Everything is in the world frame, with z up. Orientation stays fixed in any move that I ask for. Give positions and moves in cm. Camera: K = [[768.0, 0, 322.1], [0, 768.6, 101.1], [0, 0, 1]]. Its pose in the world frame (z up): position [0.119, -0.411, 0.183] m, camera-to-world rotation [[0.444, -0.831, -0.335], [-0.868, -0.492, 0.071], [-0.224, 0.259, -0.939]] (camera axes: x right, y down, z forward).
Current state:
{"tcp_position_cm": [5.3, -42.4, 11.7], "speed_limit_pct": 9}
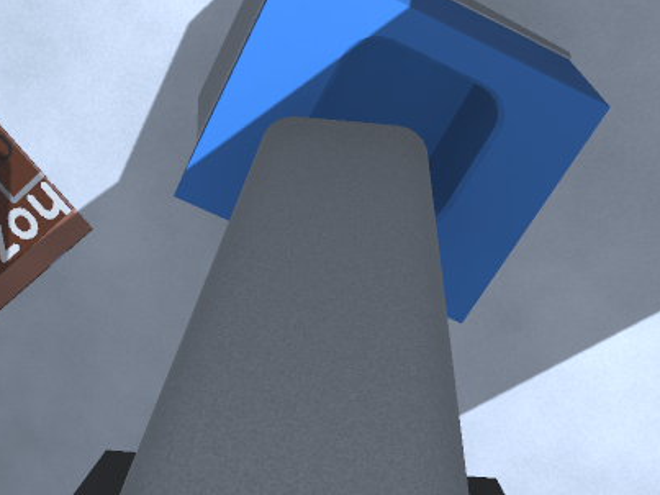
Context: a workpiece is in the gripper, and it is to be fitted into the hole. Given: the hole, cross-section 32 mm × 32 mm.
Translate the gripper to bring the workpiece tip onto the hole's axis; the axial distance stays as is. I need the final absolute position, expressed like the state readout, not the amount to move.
[6.8, -42.9, 11.6]
